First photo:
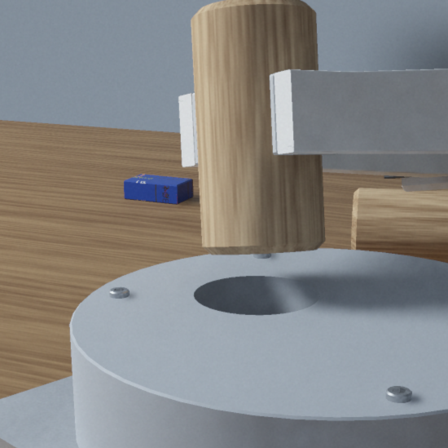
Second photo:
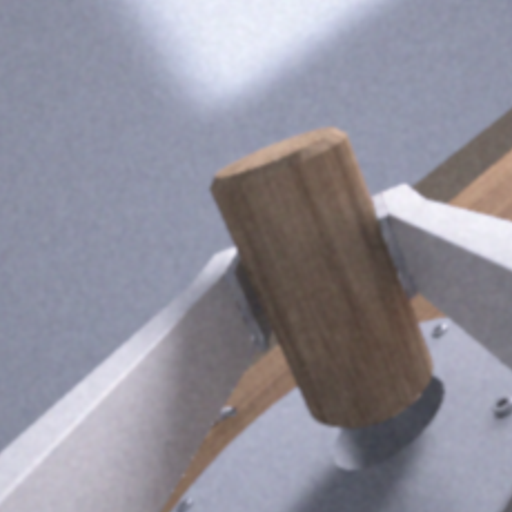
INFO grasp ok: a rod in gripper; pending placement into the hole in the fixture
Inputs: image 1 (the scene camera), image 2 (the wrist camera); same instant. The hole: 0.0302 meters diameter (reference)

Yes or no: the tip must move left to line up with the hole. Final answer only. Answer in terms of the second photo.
Yes
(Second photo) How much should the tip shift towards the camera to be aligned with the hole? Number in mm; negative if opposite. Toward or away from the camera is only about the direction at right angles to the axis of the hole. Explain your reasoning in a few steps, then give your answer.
The second photo: tip at (372, 389), hole at (388, 418)
The first photo: tip at (264, 252), hole at (256, 294)
Let g be the gap along the axis, d the offset away from the second photo's camera, and s the offset to the right in the second photo
s ≈ 1.0 mm
In the second photo it looks 6.9 mm out along the axis: 0.9 g + 0.43 d = 6.9
In the first photo it looks 10.1 mm out along the axis: 0.95 g - 0.24 d + 0.19 s = 10.1
Solving: g = 9.5 mm, d = -3.8 mm
=> -3.8
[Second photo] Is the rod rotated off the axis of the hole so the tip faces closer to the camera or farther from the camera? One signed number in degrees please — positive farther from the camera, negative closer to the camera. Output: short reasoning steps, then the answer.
If it were straight, the rod would be seen about 68° from end-on
It's seen about 59° from end-on
Its top leans 68 - 59 = 9° closer to the camera, so its tip points farther from the camera
=> 9
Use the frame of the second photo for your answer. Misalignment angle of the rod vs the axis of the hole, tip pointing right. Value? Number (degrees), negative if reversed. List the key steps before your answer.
Tip at (372, 389)
50 mm back along its center line: (287, 183)
If it were straight, that would be at (243, 203)
The difference has a component of 46.5 px right
At about 4.84 px/mm, that's 46.5 / 4.84 = 9.6 mm
Its top leans asin(9.6 / 50) = 11° that way, so its tip points left
=> -11
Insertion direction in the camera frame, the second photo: [0.56, 0.82, 0.10]
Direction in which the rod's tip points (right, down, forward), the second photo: [0.36, 0.91, 0.23]
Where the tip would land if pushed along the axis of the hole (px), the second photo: (396, 422)
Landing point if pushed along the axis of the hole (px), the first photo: (263, 289)
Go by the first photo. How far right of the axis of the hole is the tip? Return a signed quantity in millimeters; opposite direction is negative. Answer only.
1.7
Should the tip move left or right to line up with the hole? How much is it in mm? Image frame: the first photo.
Left, 1.7 mm
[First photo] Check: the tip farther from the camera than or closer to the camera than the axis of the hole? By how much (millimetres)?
Farther, 3.7 mm
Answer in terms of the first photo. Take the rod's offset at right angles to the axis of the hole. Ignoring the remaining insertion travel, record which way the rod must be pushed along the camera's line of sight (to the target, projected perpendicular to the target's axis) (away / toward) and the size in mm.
Toward, 3.7 mm
